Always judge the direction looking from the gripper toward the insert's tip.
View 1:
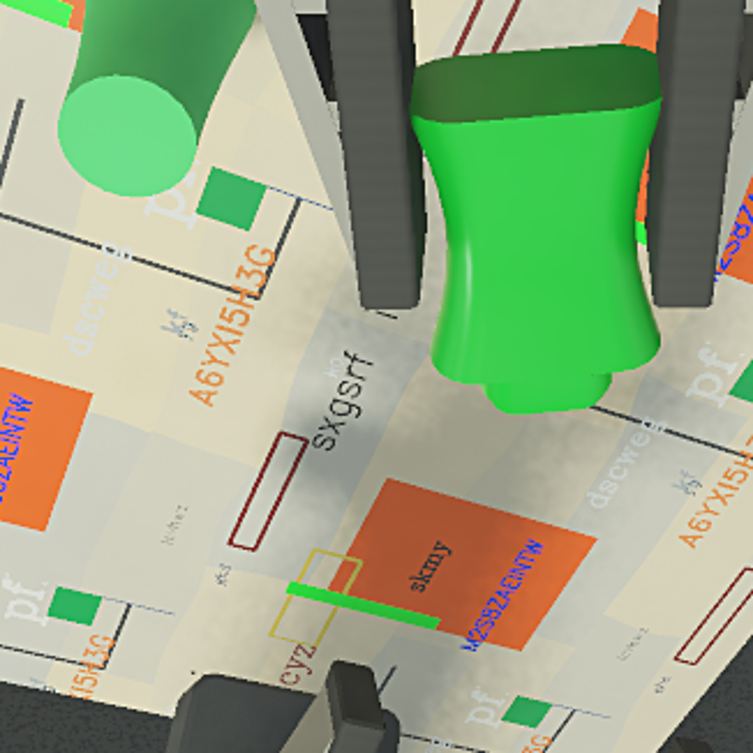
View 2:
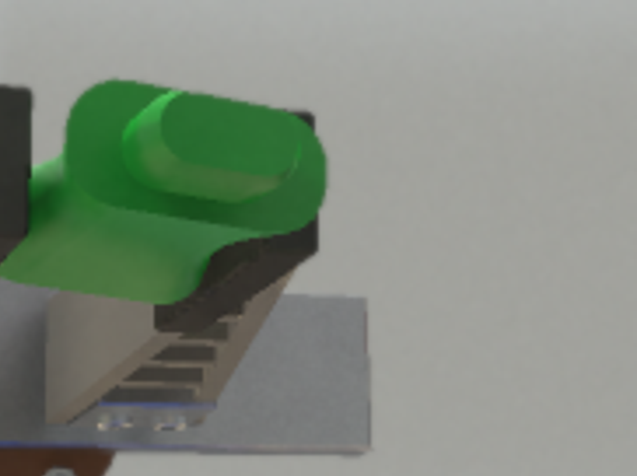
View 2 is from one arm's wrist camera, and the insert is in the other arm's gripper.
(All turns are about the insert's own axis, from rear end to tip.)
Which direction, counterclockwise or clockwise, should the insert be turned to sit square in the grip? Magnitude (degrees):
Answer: 5° clockwise
